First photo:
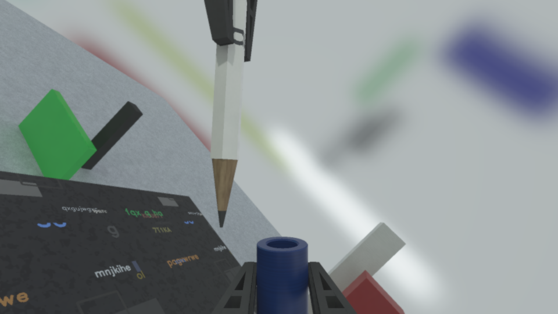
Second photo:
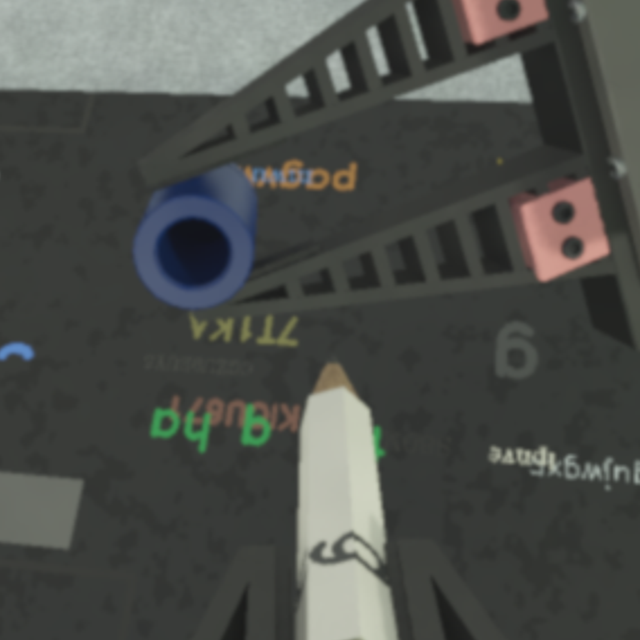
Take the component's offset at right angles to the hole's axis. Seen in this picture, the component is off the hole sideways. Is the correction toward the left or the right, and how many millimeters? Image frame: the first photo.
Toward the right, 23.6 mm

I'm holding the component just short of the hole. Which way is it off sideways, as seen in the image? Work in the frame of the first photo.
Left.

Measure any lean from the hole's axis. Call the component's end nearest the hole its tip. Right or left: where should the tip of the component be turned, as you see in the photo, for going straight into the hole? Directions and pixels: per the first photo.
right

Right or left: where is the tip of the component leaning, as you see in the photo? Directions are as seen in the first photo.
left

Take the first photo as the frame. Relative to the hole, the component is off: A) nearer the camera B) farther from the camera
A

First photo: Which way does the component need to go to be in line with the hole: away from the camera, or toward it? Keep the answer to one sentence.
It needs to go away from the camera.

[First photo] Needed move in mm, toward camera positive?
-17.3 mm
